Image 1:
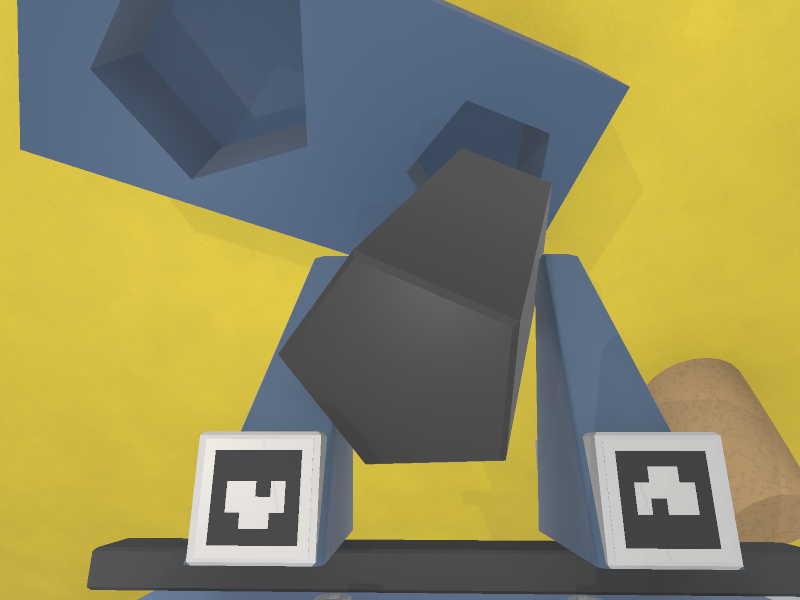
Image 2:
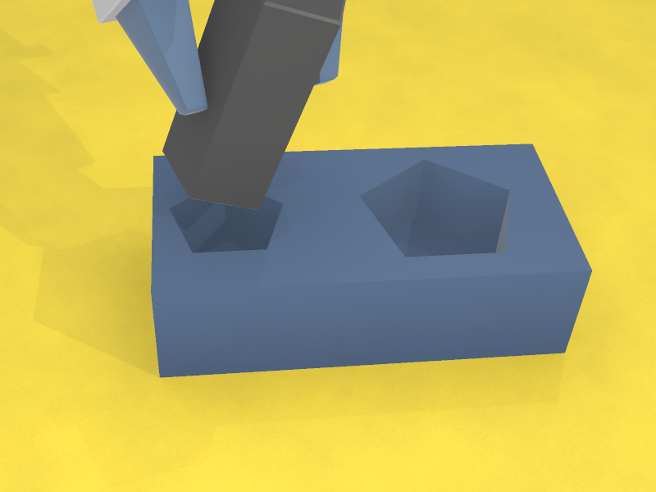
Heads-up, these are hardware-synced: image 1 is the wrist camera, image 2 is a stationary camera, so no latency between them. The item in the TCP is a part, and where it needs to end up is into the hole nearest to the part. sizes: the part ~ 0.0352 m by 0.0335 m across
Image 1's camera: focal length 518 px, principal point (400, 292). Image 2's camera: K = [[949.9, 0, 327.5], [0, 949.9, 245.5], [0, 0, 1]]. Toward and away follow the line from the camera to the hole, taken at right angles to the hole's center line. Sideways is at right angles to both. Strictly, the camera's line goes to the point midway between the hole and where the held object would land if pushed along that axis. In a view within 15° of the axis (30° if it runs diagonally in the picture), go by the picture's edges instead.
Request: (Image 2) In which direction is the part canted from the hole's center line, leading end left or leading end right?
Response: left
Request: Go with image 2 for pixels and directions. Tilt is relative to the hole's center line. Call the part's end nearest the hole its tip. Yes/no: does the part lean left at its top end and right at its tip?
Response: no
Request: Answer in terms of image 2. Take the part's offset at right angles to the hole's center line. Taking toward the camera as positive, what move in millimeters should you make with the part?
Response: 7.4 mm
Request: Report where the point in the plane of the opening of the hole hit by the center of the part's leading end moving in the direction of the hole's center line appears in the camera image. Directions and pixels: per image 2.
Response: (219, 203)
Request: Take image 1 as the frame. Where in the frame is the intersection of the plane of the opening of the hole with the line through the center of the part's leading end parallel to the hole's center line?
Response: (476, 204)
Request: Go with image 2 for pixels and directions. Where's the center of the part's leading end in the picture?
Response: (218, 174)
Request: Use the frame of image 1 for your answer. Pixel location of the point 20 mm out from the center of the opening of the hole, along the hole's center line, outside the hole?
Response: (493, 207)
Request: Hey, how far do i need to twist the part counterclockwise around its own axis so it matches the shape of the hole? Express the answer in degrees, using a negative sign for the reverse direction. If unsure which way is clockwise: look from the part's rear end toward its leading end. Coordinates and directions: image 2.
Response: -4
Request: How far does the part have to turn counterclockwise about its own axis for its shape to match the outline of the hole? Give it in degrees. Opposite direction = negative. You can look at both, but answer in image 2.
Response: -4
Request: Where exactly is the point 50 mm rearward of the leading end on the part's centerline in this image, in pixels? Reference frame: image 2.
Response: (272, 37)
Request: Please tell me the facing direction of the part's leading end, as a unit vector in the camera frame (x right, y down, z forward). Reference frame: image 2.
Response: [-0.37, 0.72, 0.58]
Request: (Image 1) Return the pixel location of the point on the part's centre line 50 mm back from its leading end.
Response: (430, 319)
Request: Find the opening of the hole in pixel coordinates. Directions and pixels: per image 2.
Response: (227, 217)
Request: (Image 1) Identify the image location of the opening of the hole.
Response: (481, 175)
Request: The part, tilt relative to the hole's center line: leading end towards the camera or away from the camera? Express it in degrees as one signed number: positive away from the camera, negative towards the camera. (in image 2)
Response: -1
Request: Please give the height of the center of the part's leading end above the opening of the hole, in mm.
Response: 11.3 mm
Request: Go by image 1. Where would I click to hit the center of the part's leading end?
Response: (483, 222)
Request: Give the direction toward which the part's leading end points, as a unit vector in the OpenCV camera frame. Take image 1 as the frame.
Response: [0.31, -0.43, 0.85]
